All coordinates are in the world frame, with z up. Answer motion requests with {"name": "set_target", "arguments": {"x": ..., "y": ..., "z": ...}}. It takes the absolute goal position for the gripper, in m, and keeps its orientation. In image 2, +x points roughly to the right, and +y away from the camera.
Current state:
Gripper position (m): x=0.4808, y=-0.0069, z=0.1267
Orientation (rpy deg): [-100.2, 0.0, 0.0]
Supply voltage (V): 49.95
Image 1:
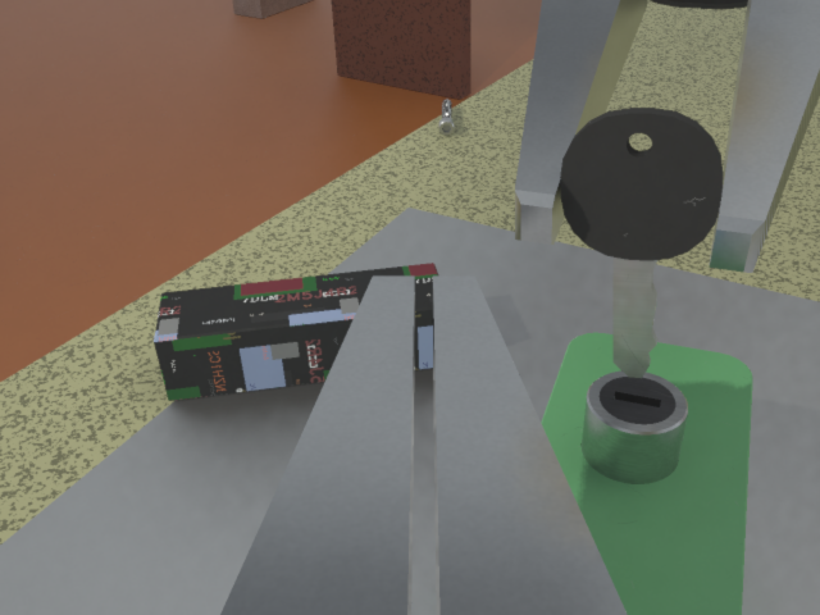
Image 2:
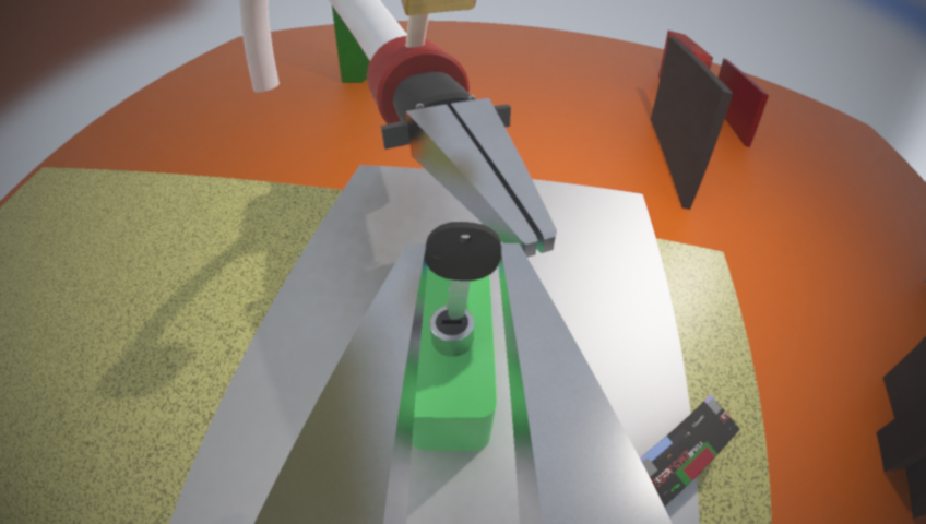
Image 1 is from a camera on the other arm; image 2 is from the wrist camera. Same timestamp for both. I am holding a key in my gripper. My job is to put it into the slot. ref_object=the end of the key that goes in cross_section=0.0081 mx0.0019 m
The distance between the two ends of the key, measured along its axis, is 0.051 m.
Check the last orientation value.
[-100.2, 0.0, 0.0]
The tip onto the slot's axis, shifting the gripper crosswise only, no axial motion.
{"name": "set_target", "arguments": {"x": 0.4798, "y": -0.0057, "z": 0.1267}}
